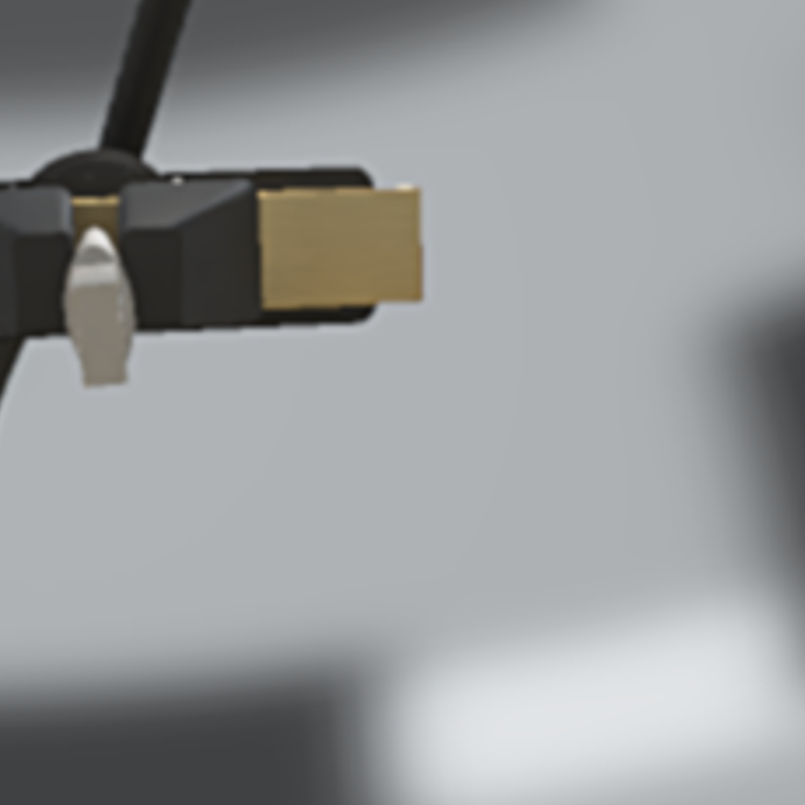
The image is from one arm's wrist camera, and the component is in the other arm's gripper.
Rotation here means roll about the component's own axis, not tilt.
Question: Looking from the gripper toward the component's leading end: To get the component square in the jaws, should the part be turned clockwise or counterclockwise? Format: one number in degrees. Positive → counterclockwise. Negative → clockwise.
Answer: 3.6
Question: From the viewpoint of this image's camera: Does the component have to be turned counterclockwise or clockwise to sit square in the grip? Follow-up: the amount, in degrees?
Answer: Clockwise, 3.6°
